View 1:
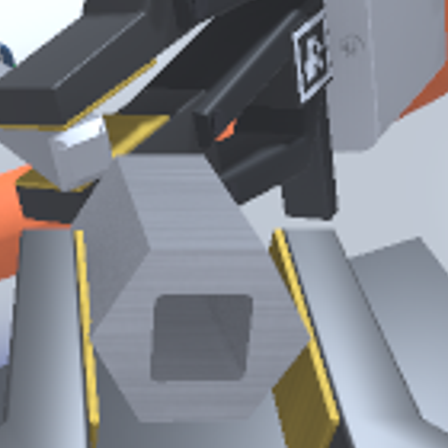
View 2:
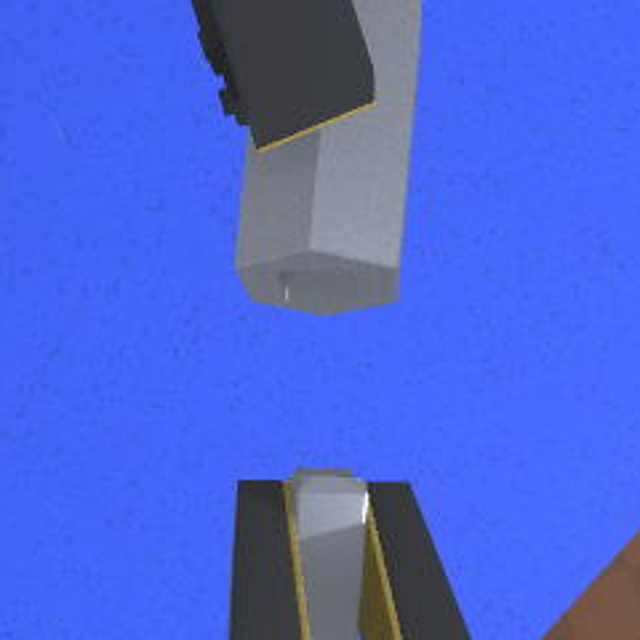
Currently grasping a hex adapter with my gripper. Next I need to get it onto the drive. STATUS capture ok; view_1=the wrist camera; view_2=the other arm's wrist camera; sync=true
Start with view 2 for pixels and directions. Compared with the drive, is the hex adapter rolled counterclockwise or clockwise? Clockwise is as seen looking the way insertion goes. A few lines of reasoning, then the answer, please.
Across its leading end, its midline runs from (242, 286) to (397, 286)
Matched to the drive, that would run from (241, 278) to (394, 294)
So it's rolled about 16° clockwise
=> clockwise
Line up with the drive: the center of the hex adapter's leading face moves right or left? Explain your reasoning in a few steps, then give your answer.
Leading end at (318, 286), drive at (327, 472)
Gap along the axis ≈ 23.7 mm
Pushed straight on, it lands at (307, 469)
Its miss has a component of 19.6 px left
Scale that way ≈ 7.51 px/mm
Offset = 19.6 / 7.51 = 2.6 mm
=> right
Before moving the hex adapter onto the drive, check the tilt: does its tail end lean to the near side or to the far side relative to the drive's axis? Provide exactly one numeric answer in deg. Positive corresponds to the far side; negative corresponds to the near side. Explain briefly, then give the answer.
If it were straight, the hex adapter would be seen about 91° from end-on
It's seen about 111° from end-on
Its tail end leans 111 - 91 = 20° to the far side, so its leading end points to the near side
=> 20
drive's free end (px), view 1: (87, 158)
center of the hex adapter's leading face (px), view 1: (154, 226)
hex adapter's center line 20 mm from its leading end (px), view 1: (179, 287)
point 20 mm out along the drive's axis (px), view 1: (148, 197)
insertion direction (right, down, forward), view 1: [-0.36, -0.38, 0.85]
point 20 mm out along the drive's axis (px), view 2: (337, 317)
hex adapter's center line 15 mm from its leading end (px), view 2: (329, 172)
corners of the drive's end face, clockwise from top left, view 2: (294, 466), (350, 466), (362, 478), (302, 477)
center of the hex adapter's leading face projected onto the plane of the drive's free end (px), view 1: (82, 175)
